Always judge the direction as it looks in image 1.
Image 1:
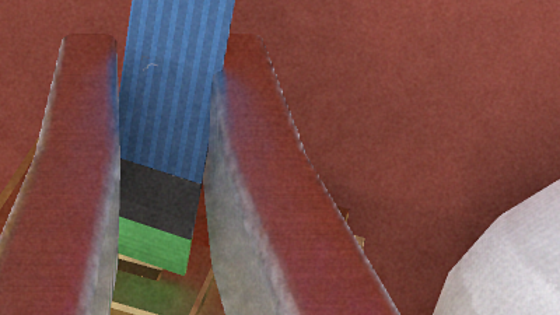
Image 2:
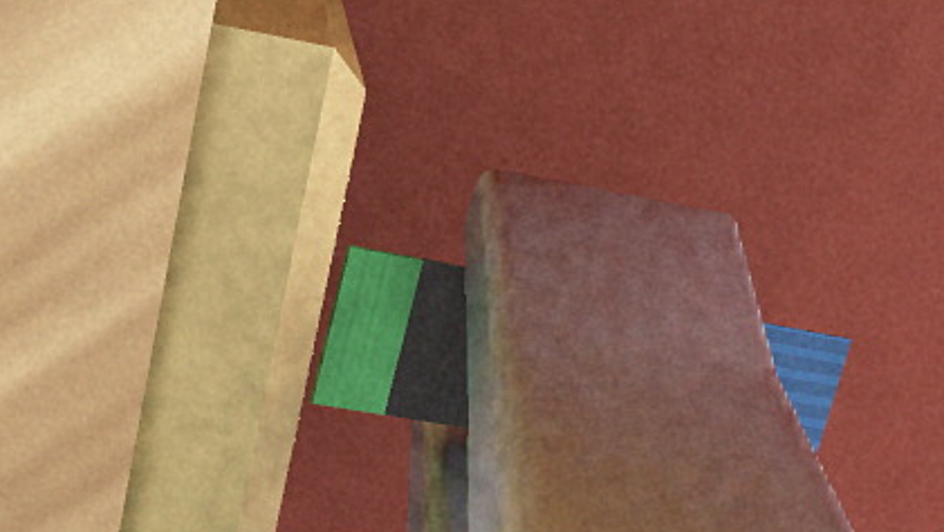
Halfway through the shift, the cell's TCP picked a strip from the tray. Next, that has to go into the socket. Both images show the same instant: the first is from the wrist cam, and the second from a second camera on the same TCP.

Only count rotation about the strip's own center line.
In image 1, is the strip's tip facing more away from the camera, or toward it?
Away
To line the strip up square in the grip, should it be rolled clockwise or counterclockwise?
Counterclockwise
